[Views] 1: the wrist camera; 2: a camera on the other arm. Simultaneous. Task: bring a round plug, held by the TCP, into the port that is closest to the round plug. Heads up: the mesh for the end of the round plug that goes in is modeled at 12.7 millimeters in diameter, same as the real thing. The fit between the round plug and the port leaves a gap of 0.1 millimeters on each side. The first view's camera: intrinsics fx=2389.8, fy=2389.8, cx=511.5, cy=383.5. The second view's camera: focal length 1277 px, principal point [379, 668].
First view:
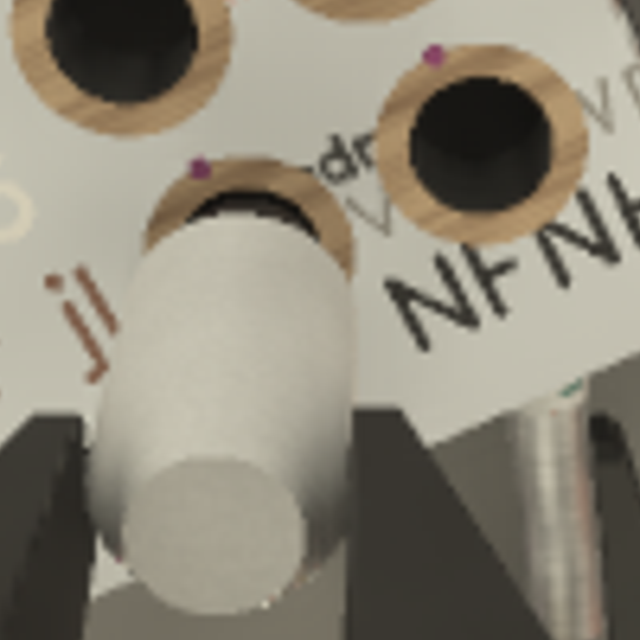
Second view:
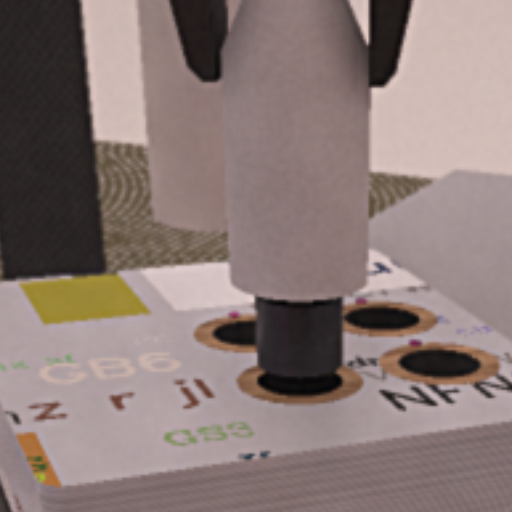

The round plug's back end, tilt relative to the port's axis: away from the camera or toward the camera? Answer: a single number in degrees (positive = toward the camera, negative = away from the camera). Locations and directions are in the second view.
0
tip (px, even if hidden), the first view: [249, 258]
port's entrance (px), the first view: [250, 254]
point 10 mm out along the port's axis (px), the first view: [244, 300]
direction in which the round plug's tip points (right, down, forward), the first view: [-0.05, -0.43, 0.90]
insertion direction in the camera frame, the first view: [-0.05, -0.43, 0.90]
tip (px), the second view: [300, 374]
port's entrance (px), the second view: [300, 381]
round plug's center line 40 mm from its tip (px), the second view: [296, 81]
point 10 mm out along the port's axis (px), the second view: [299, 314]
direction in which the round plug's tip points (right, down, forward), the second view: [-0.02, 0.84, 0.54]
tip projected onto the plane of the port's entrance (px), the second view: [300, 381]
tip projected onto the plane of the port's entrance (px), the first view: [250, 254]
